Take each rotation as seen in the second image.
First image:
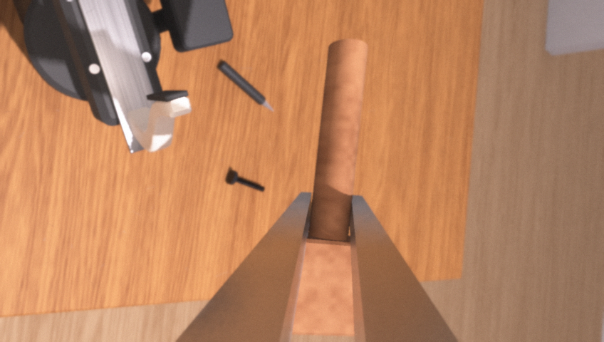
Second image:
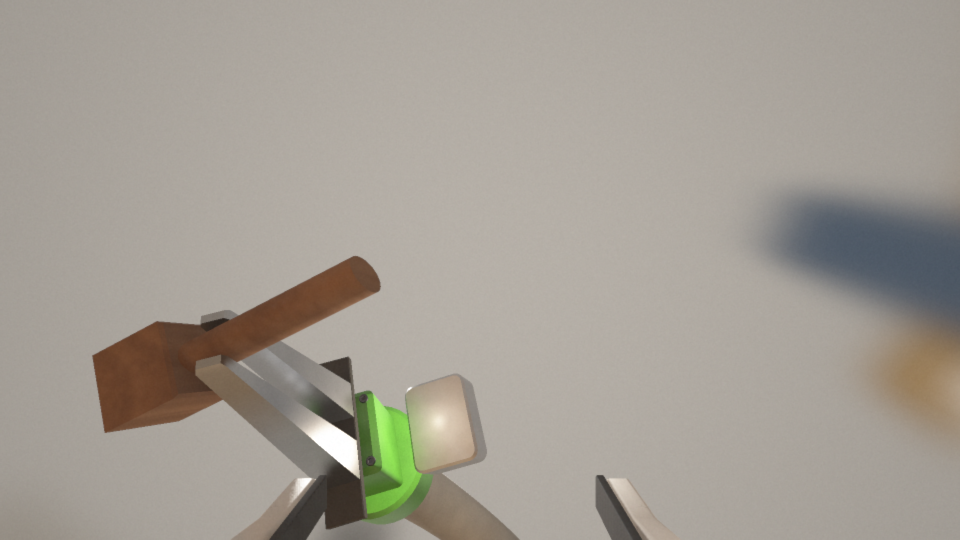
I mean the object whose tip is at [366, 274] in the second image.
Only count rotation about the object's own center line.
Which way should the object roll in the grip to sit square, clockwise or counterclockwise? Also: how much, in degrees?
clockwise, 18°
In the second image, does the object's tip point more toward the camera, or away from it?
toward
